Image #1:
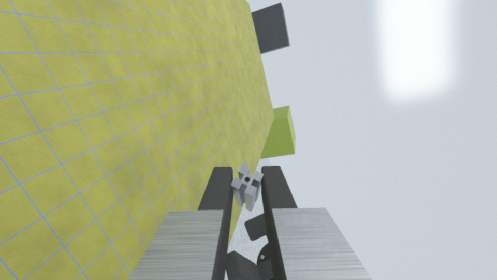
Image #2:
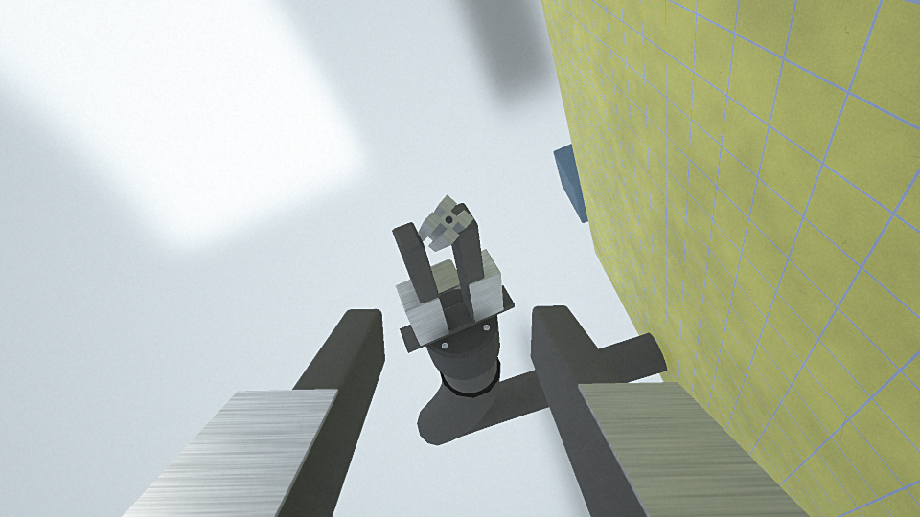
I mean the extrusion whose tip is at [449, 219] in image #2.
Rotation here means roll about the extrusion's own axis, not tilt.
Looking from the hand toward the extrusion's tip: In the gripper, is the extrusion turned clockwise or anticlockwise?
Clockwise

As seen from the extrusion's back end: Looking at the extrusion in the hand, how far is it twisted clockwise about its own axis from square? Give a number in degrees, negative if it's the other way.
28

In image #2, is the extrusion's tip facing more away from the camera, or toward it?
Toward
